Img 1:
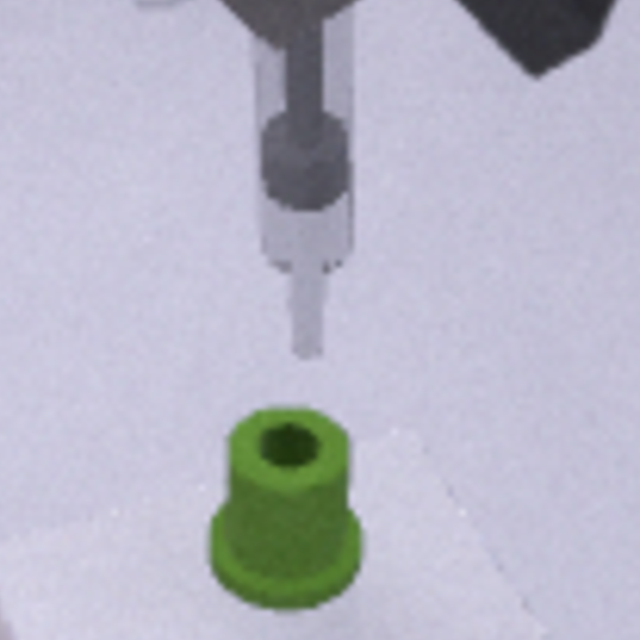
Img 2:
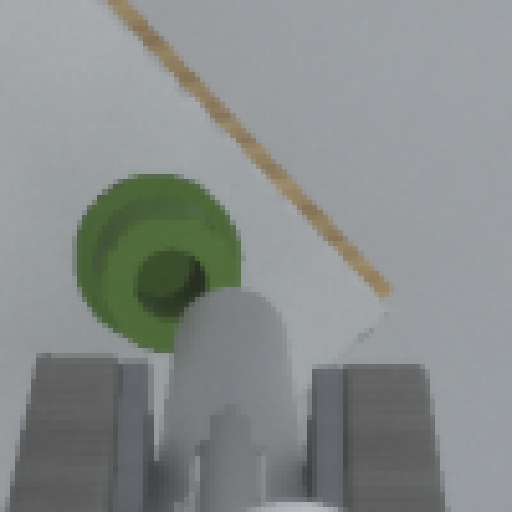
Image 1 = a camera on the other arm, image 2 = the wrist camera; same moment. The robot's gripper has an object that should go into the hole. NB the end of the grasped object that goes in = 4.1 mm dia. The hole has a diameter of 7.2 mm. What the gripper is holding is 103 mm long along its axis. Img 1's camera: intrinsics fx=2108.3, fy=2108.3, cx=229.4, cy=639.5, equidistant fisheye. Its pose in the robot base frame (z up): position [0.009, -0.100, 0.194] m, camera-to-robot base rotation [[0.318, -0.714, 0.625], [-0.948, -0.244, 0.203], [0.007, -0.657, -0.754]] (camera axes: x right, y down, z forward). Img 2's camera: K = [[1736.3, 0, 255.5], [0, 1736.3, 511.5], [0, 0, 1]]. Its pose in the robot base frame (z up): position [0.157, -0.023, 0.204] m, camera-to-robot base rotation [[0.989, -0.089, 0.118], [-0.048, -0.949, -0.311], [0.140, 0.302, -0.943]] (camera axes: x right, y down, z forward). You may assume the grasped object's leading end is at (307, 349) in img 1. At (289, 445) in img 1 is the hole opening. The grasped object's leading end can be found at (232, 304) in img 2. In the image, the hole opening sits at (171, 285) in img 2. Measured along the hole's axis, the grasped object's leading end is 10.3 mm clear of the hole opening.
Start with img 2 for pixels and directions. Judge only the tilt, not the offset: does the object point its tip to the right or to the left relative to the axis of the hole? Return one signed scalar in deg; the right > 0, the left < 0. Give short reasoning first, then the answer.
Tip at (232, 304)
50 mm back along its center line: (229, 454)
If it were straight, that would be at (329, 448)
The difference has a component of 99.0 px to the left
At about 15.03 px/mm, that's 99.0 / 15.03 = 6.6 mm
Its rear end leans asin(6.6 / 50) = 8° that way, so its tip points to the right
=> 8
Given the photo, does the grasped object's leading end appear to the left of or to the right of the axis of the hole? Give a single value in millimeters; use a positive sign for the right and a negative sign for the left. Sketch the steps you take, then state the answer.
Tip at (232, 304), hole at (171, 285)
Gap along the axis ≈ 10.3 mm
Pushed straight in, it lands at (219, 285)
Its miss has a component of 48.3 px to the right
Scale that way ≈ 10.11 px/mm
Offset = 48.3 / 10.11 = 4.8 mm
=> 4.8
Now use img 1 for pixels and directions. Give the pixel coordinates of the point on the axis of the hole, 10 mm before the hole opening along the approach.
(291, 377)
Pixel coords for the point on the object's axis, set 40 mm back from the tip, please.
(303, 66)
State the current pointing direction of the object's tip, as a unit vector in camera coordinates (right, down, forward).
[0.04, 0.56, 0.83]
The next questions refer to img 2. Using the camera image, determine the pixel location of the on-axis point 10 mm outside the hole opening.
(181, 304)
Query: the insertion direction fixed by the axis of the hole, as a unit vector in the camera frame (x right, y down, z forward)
[-0.14, -0.30, 0.94]
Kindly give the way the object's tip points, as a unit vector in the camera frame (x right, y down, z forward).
[-0.01, -0.31, 0.95]
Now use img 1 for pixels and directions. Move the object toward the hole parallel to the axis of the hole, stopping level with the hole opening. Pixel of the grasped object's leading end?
(304, 418)
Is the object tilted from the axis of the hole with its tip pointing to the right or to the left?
Right
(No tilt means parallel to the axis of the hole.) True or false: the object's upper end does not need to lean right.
false
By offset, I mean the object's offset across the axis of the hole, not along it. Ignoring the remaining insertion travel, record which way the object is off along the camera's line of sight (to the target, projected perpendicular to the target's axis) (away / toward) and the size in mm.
Away, 4.5 mm
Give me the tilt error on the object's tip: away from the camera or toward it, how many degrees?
Away from the camera, 7°
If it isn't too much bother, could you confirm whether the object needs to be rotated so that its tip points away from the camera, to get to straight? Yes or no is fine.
No
